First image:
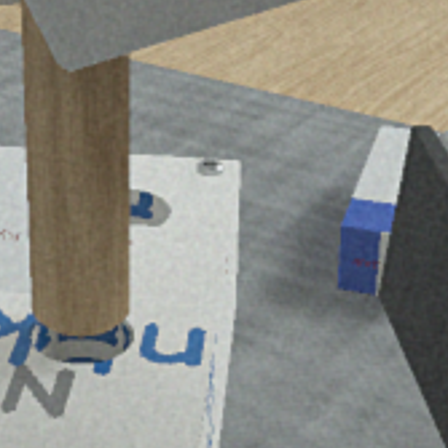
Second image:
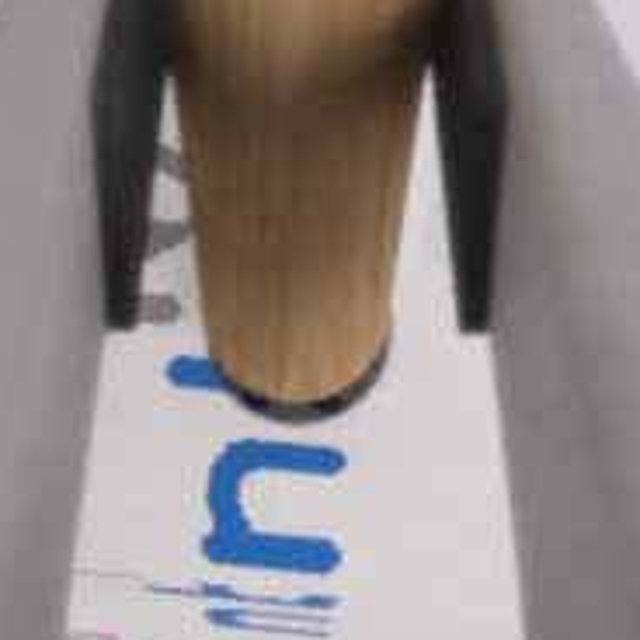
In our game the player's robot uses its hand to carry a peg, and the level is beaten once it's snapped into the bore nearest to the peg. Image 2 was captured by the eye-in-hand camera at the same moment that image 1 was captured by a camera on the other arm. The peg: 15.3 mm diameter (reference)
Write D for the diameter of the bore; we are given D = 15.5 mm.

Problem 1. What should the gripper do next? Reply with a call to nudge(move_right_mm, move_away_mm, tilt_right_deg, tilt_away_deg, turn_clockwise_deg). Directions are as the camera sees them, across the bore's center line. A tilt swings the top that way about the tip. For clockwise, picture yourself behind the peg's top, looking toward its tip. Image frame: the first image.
nudge(0.0, 0.1, 0, 0, 0)
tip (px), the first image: (80, 315)
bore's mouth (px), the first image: (80, 334)
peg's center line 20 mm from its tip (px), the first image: (78, 200)
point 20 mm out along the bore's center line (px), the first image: (78, 220)
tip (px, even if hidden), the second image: (295, 311)
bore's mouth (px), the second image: (296, 324)
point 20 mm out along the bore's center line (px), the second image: (296, 236)
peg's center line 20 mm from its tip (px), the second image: (296, 219)
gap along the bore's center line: 3.4 mm
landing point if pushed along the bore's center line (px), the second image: (295, 325)
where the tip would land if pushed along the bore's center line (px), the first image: (81, 334)
